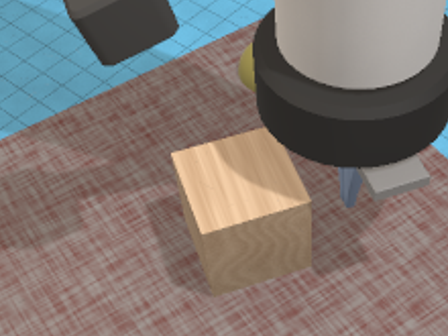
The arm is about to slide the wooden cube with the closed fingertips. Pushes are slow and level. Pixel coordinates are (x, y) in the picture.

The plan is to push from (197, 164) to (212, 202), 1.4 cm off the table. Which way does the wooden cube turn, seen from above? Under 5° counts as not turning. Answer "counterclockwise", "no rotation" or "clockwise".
counterclockwise
